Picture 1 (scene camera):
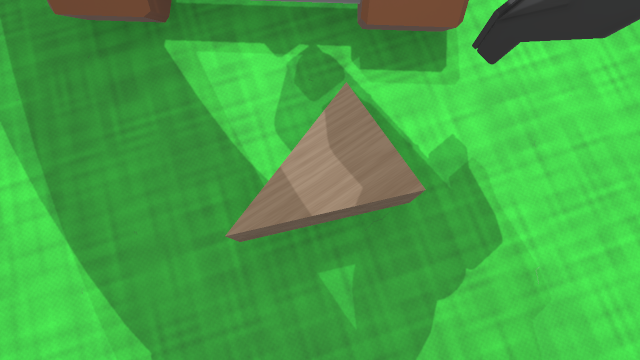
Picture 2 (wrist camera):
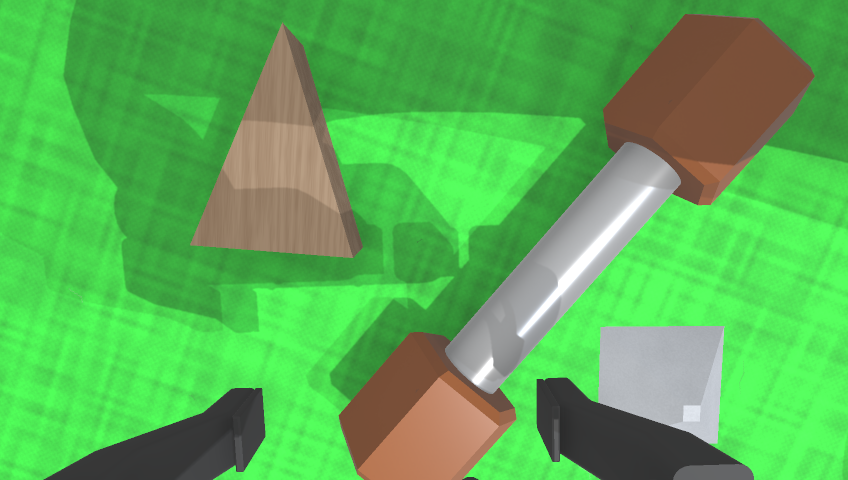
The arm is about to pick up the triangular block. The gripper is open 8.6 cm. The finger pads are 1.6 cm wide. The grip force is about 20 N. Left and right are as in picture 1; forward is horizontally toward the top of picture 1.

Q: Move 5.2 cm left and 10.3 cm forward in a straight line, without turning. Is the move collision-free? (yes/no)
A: yes
